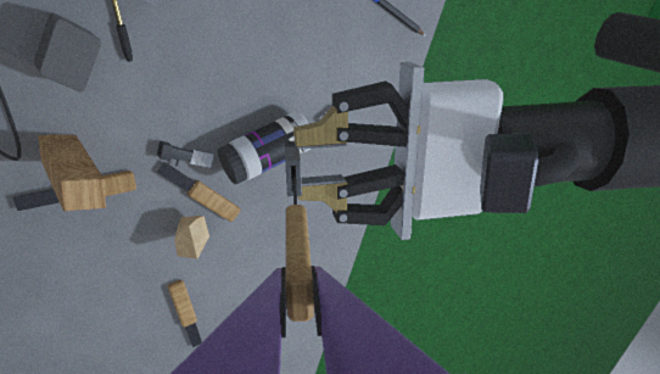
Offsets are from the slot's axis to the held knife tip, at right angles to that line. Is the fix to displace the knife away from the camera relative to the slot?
No
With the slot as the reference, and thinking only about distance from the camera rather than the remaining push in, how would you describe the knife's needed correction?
Closer to the camera
